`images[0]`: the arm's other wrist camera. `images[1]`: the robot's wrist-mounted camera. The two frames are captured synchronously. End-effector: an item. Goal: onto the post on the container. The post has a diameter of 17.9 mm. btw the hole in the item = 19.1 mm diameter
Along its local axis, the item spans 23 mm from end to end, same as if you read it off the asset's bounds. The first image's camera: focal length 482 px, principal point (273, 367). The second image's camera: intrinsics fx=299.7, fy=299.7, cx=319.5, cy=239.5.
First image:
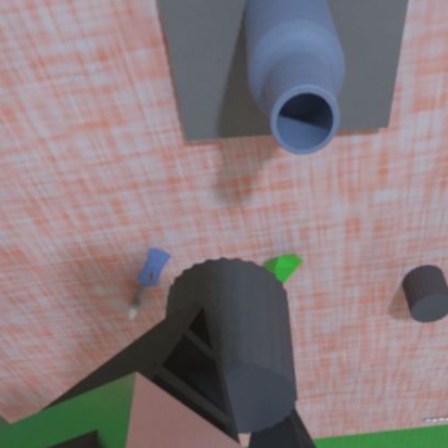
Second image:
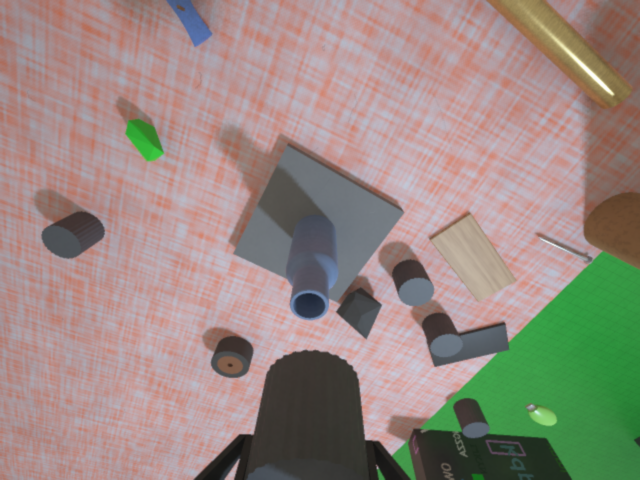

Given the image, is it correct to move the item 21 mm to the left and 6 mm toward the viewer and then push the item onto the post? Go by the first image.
No. That move goes the wrong way. Shift the item 21 mm to the right and 6 mm toward the viewer. Then push it straight on.
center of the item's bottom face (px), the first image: (228, 303)
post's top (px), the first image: (305, 122)
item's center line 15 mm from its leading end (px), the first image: (228, 363)
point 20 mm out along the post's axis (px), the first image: (312, 166)
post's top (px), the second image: (309, 305)
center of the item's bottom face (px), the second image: (312, 383)
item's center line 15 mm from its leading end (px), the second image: (308, 445)
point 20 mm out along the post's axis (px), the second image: (306, 339)
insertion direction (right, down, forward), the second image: [0.02, -0.46, 0.89]
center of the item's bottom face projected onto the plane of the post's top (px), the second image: (318, 266)
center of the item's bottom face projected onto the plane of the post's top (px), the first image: (228, 152)
